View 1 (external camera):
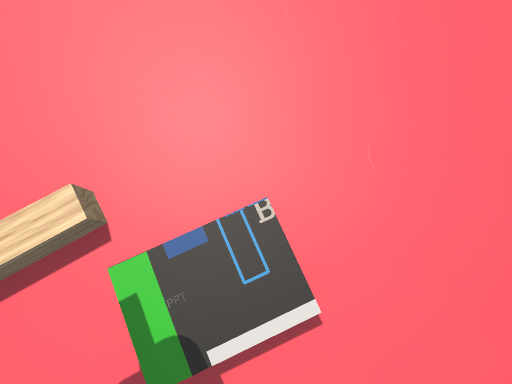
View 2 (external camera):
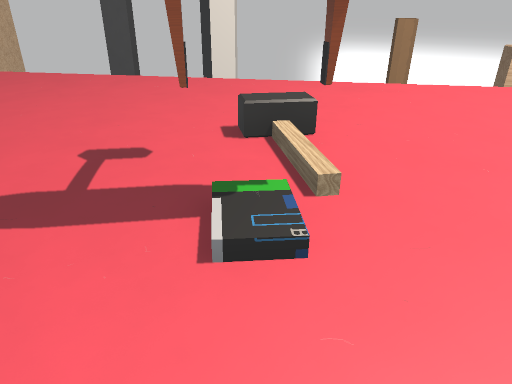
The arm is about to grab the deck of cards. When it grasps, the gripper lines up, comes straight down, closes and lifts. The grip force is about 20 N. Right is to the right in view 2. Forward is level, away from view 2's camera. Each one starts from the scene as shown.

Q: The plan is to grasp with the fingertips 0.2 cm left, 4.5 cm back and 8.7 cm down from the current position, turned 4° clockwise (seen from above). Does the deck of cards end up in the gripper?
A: Yes.

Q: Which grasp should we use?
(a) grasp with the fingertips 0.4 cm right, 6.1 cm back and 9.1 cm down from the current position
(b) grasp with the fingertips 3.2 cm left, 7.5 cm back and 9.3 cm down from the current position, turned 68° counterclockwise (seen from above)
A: (a)

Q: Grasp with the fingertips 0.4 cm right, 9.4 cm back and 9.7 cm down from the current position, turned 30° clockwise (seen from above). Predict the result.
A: It slips out as the fingers close.
